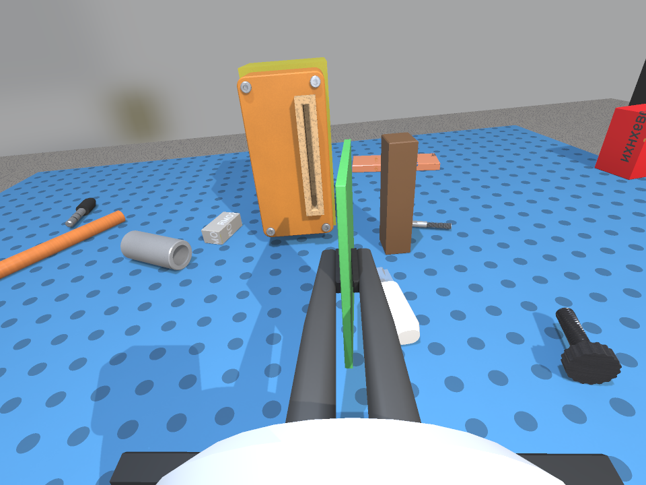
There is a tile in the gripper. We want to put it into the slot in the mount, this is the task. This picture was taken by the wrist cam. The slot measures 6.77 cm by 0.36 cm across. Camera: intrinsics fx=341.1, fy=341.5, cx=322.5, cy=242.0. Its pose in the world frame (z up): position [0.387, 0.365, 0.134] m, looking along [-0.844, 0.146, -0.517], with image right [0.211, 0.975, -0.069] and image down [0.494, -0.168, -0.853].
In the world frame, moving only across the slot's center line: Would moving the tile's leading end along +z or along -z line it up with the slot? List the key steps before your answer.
Move right ≈ -18.2 mm, along [0.18, 0.98, 0.05]
Move farther from the camera ≈ -5.1 mm, along [0.01, 0.05, -1.00]
z: -18.2 × 0.05 + -5.1 × -1.0 = 4.2 mm
Answer: +z
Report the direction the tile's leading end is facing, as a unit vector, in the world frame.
[-0.95, 0.30, -0.07]
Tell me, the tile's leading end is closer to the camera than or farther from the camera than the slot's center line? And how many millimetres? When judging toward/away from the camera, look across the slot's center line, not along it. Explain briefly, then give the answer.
Leading end at (350, 211), slot at (310, 161)
Gap along the axis ≈ 66.9 mm
Pushed straight in, it lands at (339, 165)
Its miss has a component of 7.8 px farther from the camera
Scale that way ≈ 1.53 px/mm
Offset = 7.8 / 1.53 = 5.1 mm
Answer: 5.1 mm farther
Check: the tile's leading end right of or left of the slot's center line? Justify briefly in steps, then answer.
Leading end at (350, 211), slot at (310, 161)
Gap along the axis ≈ 66.9 mm
Pushed straight in, it lands at (339, 165)
Its miss has a component of 28.4 px right
Scale that way ≈ 1.57 px/mm
Offset = 28.4 / 1.57 = 18.1 mm
Answer: Right
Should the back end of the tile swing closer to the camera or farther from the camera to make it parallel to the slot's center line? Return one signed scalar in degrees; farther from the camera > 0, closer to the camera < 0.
+4
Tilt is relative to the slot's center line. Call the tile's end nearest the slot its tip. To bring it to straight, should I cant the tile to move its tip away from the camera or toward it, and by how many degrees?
Tip toward the camera, 4°
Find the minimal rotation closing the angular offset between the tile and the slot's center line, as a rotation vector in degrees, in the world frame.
[1, 4, 7]
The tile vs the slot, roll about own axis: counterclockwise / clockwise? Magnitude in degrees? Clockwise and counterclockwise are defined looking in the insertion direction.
0°
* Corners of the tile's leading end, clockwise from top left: (344, 139), (350, 139), (354, 271), (349, 271)
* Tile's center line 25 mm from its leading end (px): (348, 234)
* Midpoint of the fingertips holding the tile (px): (346, 253)
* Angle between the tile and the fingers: 10°
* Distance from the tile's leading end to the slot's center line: 18.9 mm
